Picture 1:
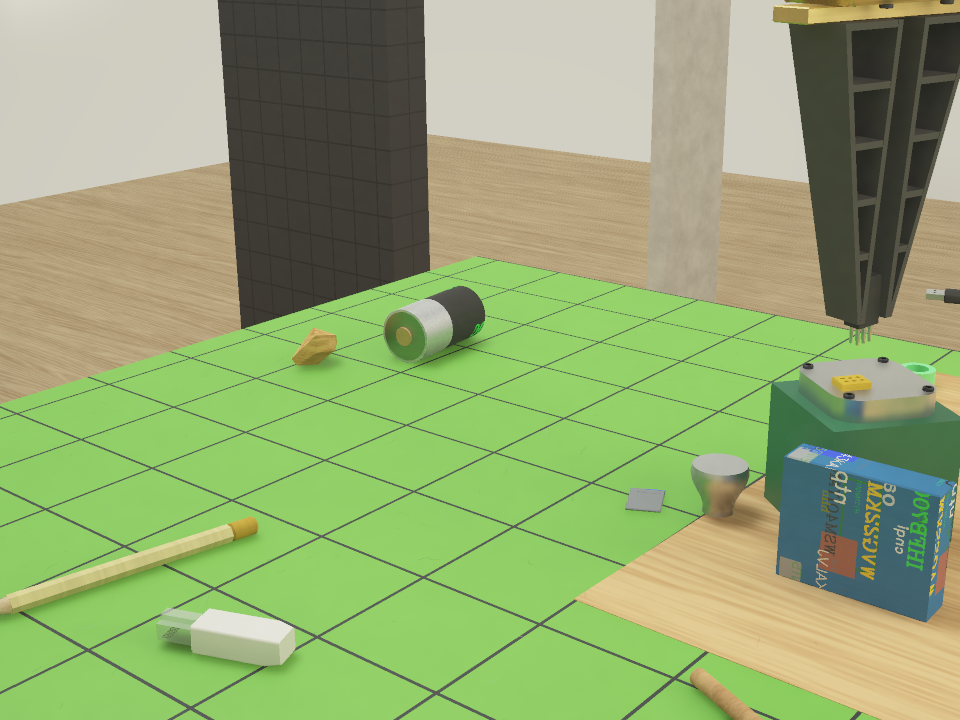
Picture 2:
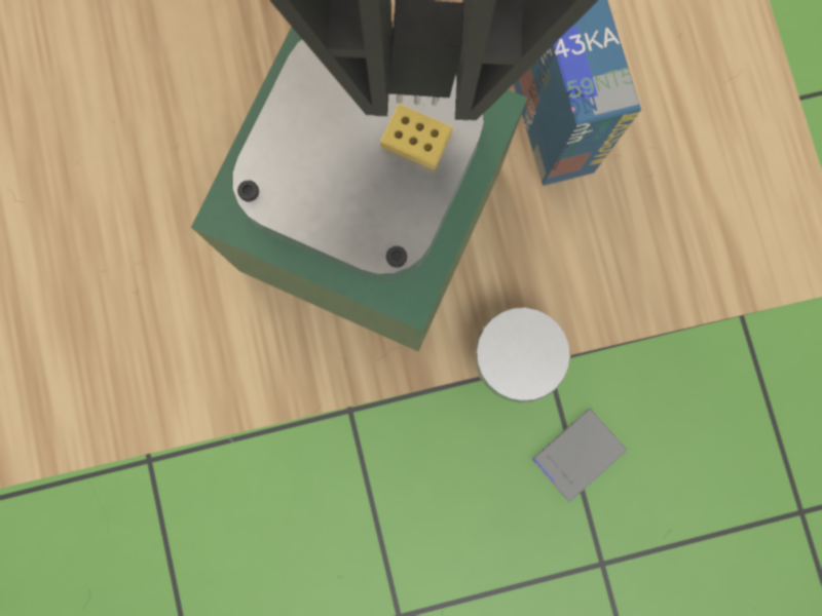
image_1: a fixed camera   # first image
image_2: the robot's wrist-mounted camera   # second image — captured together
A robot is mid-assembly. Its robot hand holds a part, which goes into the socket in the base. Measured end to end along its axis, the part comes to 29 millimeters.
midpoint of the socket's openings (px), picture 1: (851, 379)
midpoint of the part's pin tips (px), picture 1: (859, 341)
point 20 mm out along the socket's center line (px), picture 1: (855, 333)
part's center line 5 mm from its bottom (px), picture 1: (860, 330)
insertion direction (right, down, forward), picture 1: [0.01, 0.95, 0.32]
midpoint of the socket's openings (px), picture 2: (416, 133)
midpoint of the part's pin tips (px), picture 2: (417, 93)
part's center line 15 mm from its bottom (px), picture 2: (422, 59)
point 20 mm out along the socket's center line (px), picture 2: (417, 98)
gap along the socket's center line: 16.8 mm
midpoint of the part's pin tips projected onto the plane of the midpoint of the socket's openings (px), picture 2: (416, 123)
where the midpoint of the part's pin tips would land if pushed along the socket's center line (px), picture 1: (856, 380)
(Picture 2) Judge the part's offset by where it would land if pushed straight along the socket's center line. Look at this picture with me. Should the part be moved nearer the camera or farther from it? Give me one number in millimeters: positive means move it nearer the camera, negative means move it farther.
+2.3 mm
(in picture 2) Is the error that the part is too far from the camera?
Yes
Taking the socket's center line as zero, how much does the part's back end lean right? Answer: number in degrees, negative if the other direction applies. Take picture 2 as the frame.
+3
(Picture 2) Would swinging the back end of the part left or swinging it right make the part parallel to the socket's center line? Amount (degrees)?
3° left
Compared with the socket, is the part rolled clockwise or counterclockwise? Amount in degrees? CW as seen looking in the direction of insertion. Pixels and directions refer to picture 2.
22° counterclockwise
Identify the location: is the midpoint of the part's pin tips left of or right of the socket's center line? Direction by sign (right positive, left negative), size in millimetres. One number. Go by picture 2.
-0.1
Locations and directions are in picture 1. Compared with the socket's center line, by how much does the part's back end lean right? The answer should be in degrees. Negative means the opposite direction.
-1
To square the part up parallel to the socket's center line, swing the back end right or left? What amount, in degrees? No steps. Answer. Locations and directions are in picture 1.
1° right
